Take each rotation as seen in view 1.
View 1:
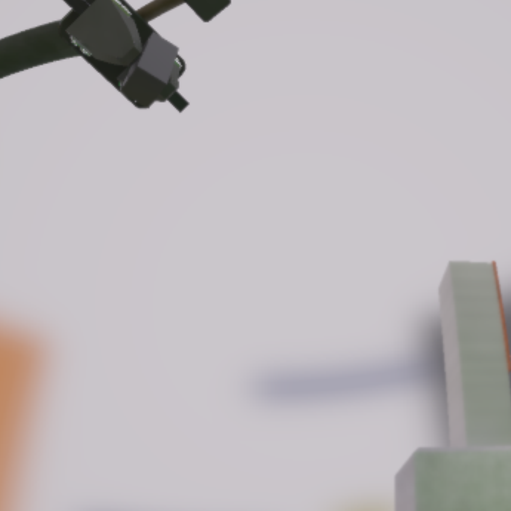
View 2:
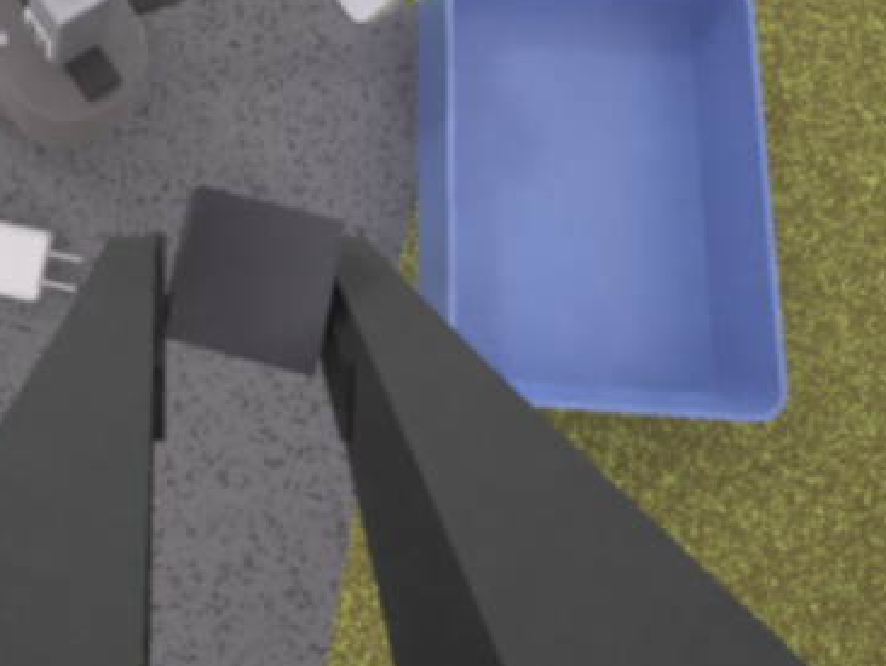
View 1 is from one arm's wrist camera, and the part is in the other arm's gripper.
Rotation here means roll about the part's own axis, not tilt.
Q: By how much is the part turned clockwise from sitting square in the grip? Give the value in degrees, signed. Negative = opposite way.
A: -13.8
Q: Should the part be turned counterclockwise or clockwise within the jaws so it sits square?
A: clockwise
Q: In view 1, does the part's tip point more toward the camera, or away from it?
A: toward
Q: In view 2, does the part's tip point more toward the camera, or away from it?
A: away
